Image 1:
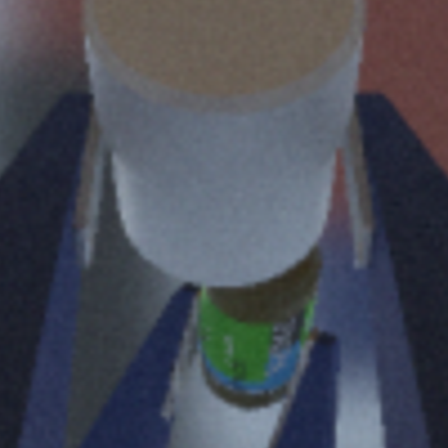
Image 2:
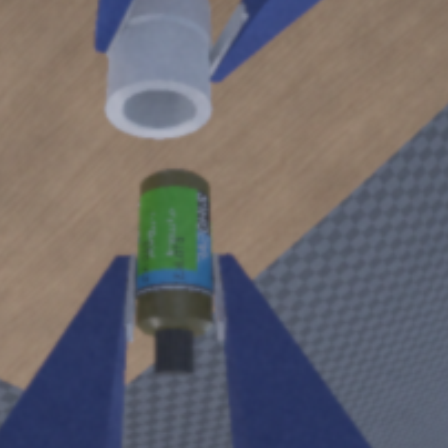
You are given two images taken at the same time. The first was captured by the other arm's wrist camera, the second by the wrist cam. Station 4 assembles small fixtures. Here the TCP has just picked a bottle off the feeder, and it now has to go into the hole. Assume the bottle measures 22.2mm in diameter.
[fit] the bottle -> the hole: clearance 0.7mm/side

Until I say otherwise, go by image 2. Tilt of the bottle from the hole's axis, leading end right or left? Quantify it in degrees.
right, 1 deg
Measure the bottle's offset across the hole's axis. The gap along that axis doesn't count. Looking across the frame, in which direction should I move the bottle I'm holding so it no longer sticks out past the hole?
To the left.
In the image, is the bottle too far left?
No
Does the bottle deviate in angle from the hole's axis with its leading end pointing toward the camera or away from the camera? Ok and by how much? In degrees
away, 1 deg
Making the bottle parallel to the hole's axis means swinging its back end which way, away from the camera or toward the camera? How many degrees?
away, 1 deg
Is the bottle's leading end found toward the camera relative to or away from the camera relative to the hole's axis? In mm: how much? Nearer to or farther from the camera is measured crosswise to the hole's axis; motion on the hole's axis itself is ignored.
away, 5.3 mm
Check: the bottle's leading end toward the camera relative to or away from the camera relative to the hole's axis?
away
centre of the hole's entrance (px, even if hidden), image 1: (223, 195)
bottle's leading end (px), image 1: (262, 253)
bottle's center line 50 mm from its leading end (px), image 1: (250, 370)
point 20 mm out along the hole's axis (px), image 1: (223, 257)
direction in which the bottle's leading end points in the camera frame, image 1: [0.02, -0.64, -0.77]
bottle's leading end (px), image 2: (175, 182)
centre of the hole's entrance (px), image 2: (158, 111)
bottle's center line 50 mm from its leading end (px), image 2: (174, 339)
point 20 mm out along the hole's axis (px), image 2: (158, 165)
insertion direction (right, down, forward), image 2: [-0.02, -0.94, 0.35]
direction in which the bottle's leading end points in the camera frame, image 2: [0.00, -0.93, 0.37]
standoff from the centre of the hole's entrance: 23.1 mm
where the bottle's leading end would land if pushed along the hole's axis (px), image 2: (174, 120)
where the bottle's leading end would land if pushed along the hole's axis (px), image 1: (266, 181)
